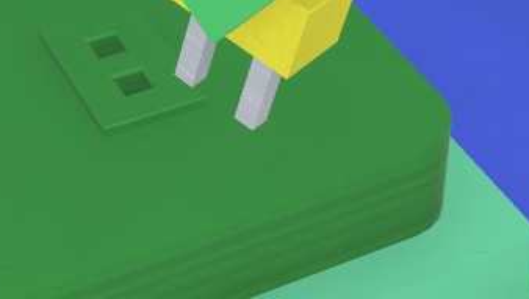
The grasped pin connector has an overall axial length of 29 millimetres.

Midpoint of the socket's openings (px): (120, 61)
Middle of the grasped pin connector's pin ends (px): (220, 97)
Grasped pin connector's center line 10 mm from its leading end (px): (235, 48)
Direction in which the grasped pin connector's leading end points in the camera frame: [-0.25, 0.79, 0.57]
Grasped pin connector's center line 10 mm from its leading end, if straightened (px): (220, 45)
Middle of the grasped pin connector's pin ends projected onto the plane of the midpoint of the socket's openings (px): (219, 213)
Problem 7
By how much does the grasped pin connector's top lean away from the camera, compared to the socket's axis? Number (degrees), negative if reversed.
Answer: -4
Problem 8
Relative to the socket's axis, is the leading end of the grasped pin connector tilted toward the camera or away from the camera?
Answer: Away
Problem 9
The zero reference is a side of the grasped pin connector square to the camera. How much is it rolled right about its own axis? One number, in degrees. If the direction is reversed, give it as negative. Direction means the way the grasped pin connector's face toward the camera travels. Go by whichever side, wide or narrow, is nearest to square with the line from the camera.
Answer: -26
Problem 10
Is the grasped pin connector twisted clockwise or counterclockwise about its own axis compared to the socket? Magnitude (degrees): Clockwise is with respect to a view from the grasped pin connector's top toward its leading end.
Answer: Counterclockwise, 26 deg
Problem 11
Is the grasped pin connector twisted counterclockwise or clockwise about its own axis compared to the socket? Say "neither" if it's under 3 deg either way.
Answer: Counterclockwise
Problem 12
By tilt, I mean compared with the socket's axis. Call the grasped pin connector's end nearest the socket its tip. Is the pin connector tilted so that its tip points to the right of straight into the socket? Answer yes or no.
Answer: no
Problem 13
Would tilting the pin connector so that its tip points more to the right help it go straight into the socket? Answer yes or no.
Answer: yes
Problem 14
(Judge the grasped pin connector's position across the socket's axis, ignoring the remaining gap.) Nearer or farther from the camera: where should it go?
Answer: farther
